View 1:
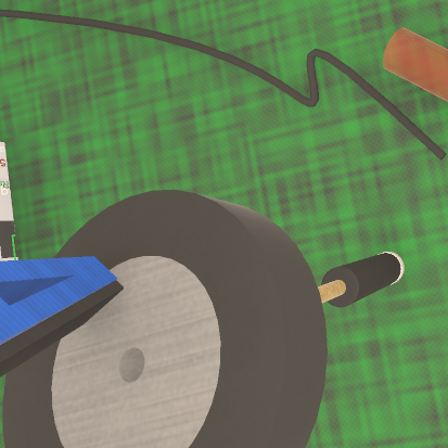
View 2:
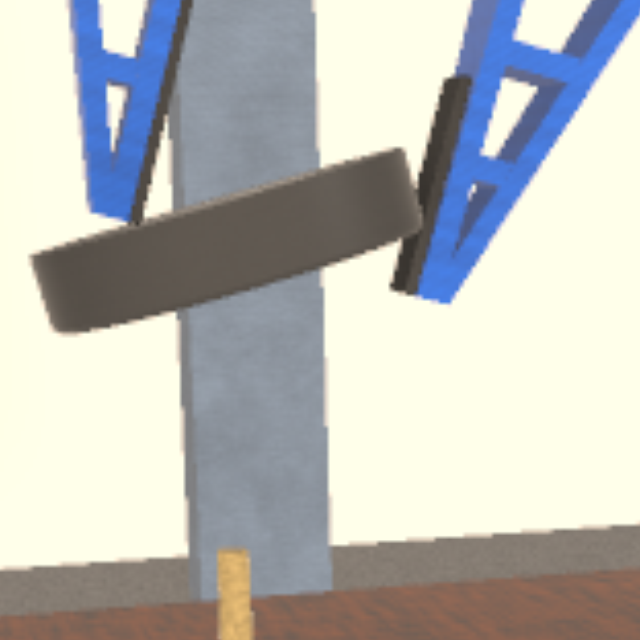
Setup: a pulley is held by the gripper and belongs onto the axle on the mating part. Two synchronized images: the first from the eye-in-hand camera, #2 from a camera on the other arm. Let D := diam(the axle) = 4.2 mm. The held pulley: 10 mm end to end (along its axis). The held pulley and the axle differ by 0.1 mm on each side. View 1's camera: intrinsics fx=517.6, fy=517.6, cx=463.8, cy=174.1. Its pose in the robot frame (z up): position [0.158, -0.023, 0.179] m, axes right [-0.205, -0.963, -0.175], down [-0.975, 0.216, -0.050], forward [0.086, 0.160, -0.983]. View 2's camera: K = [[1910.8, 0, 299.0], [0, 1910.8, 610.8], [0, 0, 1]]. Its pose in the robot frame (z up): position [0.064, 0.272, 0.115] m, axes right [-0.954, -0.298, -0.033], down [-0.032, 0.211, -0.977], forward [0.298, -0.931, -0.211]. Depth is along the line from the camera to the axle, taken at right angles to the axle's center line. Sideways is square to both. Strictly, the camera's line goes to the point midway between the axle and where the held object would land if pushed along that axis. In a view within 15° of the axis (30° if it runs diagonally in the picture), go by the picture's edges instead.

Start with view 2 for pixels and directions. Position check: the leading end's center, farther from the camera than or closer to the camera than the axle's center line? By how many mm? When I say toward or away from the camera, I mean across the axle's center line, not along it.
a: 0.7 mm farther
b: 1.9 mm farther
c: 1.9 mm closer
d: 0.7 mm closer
b

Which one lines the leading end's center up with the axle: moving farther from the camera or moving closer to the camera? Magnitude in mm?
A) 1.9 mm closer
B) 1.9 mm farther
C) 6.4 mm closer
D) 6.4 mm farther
A

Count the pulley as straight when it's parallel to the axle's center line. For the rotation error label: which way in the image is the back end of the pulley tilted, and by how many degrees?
Left, 14°

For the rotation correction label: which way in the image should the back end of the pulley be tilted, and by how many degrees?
Right, 14°

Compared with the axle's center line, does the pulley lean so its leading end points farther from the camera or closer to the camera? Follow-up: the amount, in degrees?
1° farther

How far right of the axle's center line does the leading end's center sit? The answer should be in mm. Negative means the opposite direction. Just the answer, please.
2.2

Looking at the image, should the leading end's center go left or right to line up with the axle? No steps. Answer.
left
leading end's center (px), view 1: (191, 358)
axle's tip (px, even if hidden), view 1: (288, 307)
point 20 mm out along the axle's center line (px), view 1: (233, 329)
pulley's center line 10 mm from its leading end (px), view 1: (134, 364)
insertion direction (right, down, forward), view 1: [0.17, 0.05, 0.98]
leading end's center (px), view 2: (238, 280)
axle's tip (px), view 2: (232, 549)
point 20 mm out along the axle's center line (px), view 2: (226, 396)
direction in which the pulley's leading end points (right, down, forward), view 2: [0.27, 0.93, 0.23]
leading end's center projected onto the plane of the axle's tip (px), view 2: (249, 546)
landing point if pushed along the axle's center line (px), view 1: (299, 311)

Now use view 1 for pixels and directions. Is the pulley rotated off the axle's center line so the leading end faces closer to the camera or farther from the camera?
closer

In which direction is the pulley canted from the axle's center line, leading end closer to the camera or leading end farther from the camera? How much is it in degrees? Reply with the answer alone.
3° closer
